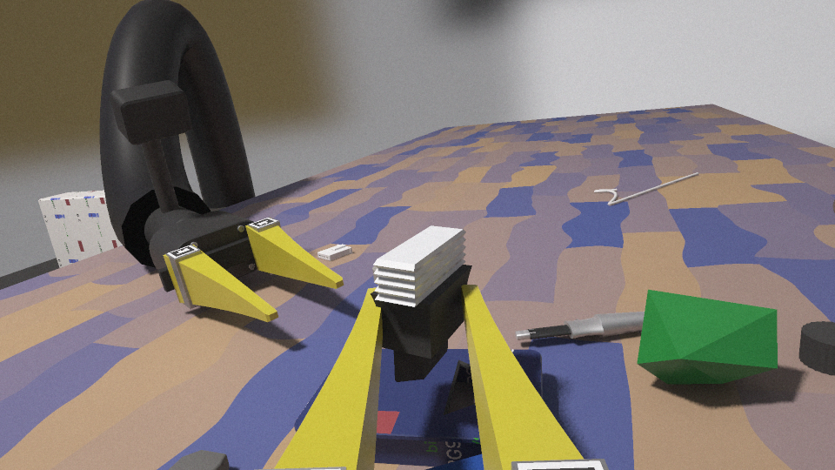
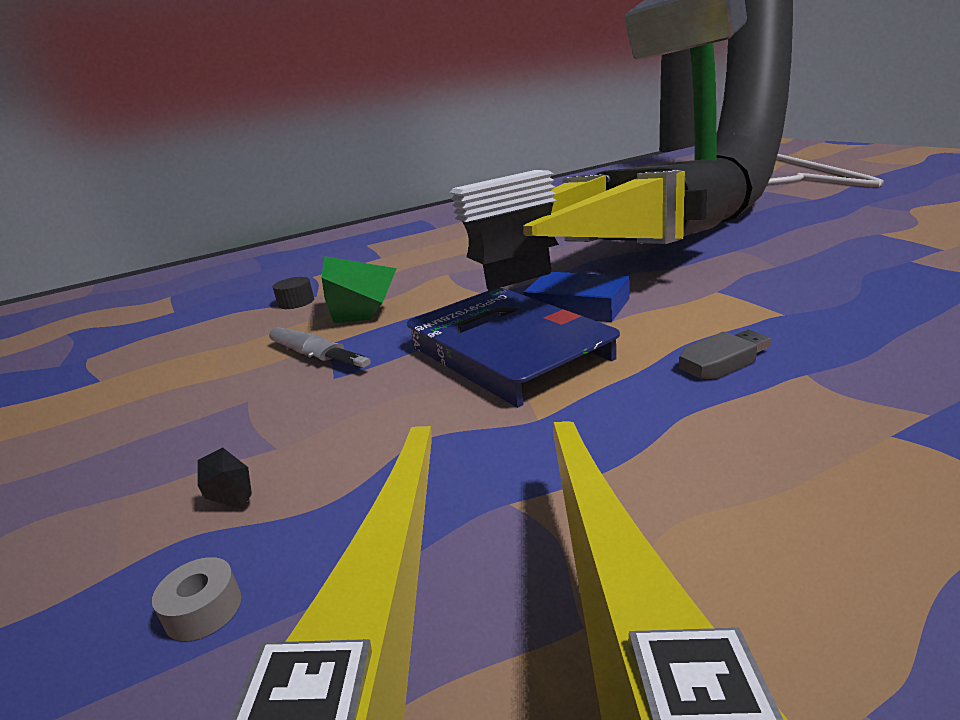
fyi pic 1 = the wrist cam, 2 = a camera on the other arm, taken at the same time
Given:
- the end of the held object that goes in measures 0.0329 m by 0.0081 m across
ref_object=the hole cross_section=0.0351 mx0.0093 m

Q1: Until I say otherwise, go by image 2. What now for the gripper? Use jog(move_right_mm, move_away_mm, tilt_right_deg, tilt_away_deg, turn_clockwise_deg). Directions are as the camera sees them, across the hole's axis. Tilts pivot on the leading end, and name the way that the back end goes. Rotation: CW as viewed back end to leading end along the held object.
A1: jog(-16.9, 1.9, 3, -4, -13)
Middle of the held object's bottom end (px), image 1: (426, 362)
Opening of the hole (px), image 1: (465, 385)
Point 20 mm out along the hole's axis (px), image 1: (460, 339)
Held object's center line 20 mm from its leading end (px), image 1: (425, 312)
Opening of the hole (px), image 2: (484, 317)
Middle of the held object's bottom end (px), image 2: (516, 280)
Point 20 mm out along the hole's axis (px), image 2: (479, 278)
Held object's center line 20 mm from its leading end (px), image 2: (510, 238)
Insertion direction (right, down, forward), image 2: [0.11, 0.88, 0.45]
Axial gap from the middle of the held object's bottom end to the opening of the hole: 17.4 mm
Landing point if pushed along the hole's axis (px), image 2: (519, 315)
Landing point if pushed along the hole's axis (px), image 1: (431, 403)

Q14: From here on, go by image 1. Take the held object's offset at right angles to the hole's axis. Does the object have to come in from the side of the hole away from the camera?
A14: No

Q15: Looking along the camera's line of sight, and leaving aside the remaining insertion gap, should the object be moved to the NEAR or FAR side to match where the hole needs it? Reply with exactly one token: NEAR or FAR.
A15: FAR

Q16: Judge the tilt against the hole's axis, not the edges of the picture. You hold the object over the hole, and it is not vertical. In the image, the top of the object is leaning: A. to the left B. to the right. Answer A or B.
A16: B
